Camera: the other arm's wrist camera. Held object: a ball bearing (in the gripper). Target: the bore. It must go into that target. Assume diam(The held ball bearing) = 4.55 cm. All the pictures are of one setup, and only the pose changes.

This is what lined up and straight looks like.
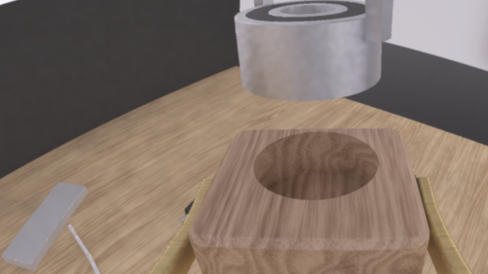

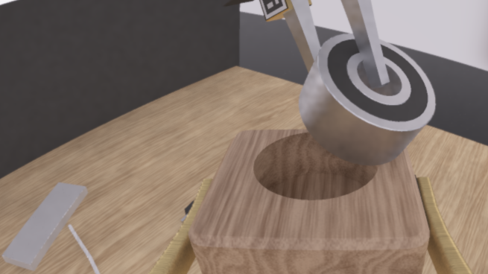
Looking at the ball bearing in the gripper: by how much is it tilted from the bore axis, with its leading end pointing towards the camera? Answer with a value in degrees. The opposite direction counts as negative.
-24

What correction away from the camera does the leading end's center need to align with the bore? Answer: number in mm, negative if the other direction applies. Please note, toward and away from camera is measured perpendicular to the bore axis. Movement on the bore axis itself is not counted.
-13

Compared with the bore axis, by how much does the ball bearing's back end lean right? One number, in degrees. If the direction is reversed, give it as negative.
+22

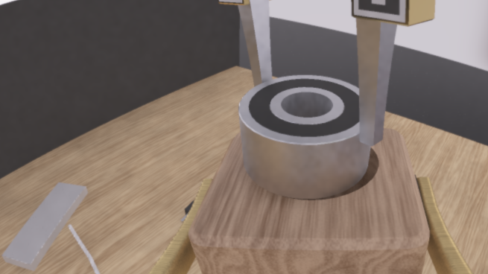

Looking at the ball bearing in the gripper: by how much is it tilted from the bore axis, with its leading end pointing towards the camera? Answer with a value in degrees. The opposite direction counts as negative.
-6

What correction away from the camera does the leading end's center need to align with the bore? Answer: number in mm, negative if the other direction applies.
+1

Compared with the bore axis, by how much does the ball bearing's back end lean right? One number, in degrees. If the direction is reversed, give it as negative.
+4

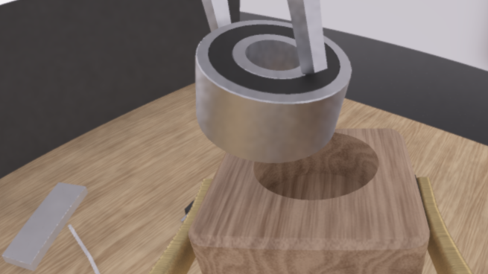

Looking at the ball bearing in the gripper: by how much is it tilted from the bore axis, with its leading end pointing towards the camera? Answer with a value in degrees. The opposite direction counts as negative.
-15

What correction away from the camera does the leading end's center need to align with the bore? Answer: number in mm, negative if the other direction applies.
+6

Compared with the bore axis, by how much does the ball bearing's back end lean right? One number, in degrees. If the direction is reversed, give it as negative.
+12

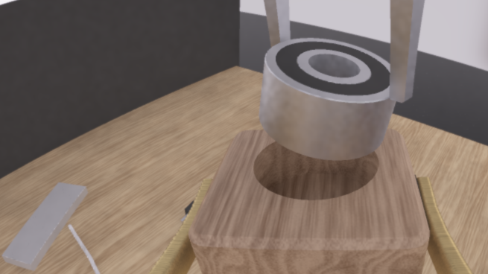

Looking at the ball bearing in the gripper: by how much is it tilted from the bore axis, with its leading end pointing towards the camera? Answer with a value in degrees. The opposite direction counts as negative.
-8

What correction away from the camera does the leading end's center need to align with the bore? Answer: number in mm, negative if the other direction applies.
-3

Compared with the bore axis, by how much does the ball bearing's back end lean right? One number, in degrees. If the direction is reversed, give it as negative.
+12

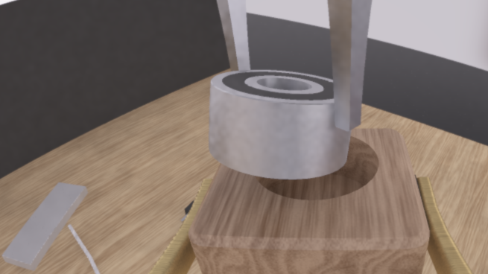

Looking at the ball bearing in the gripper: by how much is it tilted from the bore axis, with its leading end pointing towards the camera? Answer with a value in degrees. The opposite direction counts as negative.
+8

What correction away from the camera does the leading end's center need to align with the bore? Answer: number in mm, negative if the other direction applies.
+10

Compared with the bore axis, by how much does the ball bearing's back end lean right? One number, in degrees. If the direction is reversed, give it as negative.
+10

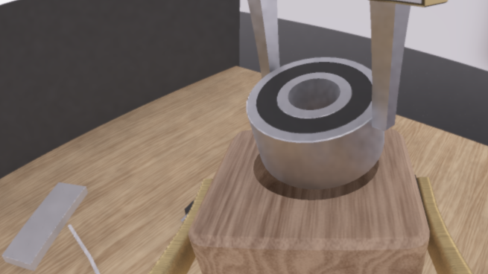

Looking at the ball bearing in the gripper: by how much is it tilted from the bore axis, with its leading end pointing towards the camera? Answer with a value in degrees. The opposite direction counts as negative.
-14

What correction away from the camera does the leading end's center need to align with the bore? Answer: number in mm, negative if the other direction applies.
-2

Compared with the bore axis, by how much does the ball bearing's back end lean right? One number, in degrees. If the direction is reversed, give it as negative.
-5

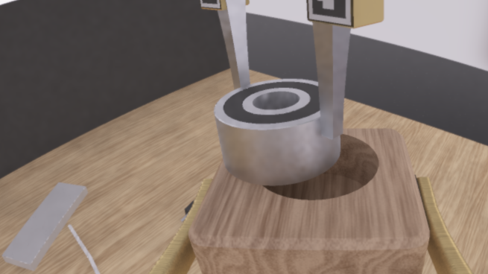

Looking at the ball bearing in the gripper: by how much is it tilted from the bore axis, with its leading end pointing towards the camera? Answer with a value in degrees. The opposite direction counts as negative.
0

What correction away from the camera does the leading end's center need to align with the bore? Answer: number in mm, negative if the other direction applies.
-9

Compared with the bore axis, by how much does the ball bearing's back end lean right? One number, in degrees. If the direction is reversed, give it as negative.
0
